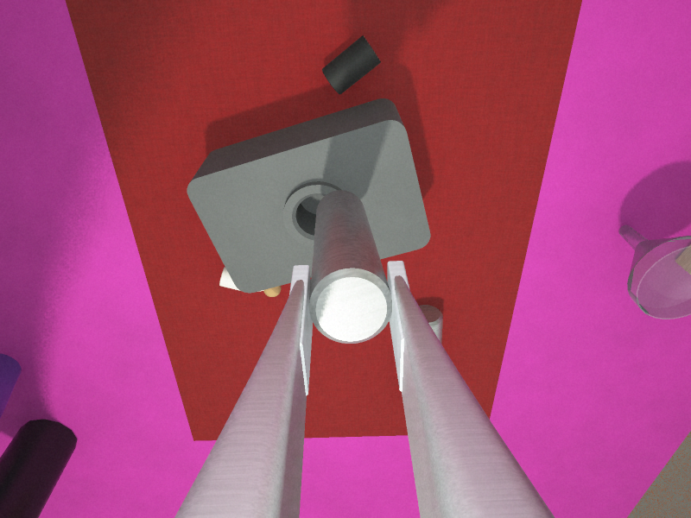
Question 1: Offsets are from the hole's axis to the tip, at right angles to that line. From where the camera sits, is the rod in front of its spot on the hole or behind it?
in front

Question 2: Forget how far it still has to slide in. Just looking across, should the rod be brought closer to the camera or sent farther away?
farther away

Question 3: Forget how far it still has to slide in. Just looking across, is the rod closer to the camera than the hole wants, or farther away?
closer

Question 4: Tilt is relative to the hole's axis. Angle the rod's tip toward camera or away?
toward

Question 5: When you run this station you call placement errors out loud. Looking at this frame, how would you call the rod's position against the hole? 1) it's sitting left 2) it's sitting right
2

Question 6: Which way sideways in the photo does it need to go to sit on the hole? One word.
left

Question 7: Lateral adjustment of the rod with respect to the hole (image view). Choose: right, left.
Left
